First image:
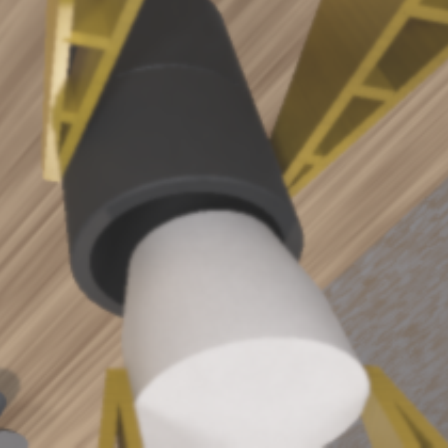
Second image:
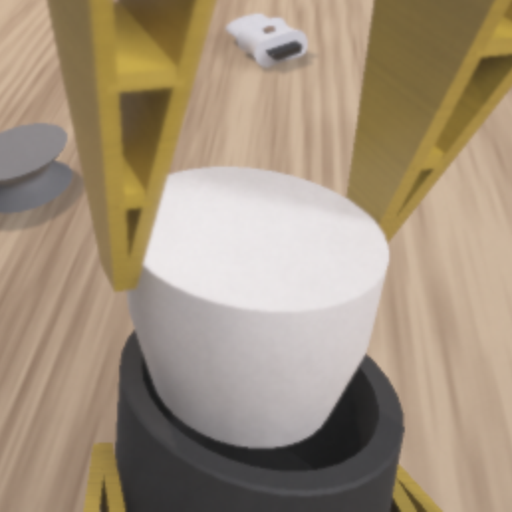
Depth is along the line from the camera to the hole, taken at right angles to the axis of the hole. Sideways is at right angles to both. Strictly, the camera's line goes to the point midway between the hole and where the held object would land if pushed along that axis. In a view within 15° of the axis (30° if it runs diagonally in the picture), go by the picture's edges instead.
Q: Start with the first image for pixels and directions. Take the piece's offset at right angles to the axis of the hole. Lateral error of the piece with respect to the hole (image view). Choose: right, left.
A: Right
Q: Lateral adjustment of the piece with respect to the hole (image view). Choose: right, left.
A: Left
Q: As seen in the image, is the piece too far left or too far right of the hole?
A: Too far right
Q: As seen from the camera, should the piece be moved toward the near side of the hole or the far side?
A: near
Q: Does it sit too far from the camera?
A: Yes.
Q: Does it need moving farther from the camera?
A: No.
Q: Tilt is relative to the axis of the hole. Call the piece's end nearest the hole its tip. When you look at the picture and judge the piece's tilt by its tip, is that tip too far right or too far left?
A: The tip is too far left.
